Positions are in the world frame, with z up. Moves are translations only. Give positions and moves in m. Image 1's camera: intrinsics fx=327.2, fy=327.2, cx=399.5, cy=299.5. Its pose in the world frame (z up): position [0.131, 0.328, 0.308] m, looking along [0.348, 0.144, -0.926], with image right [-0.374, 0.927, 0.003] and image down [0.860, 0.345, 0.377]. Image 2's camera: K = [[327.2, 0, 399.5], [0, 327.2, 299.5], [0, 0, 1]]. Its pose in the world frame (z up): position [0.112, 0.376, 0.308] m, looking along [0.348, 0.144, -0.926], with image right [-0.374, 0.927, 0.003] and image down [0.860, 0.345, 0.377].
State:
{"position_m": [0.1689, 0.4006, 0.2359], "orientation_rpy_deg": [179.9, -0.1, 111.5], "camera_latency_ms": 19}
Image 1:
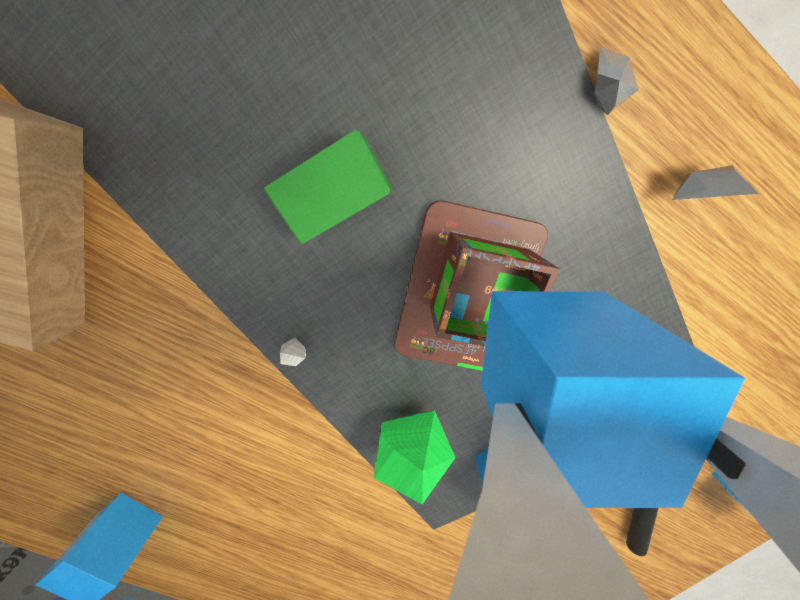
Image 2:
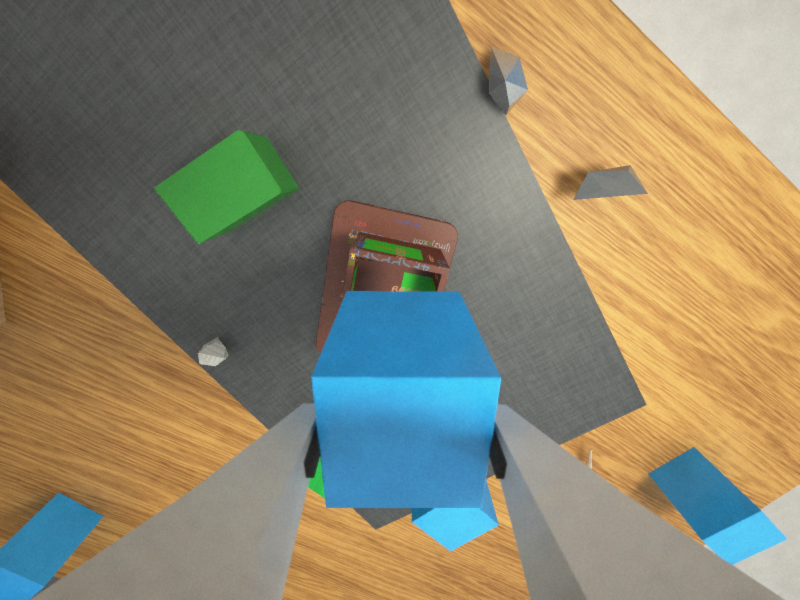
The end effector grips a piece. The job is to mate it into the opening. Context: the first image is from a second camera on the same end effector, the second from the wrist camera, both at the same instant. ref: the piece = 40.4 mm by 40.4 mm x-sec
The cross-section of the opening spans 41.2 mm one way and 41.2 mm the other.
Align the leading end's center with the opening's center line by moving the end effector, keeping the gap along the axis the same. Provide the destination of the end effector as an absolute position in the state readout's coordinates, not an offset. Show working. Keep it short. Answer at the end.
Now at [0.1689, 0.4006, 0.2359]
Move by [0.0034, -0.0046, 0.0000]
x: 0.1689 + 0.0034 = 0.1723
y: 0.4006 - 0.0046 = 0.3960
z: 0.2359 + 0.0000 = 0.2359
Answer: [0.1723, 0.3960, 0.2359]
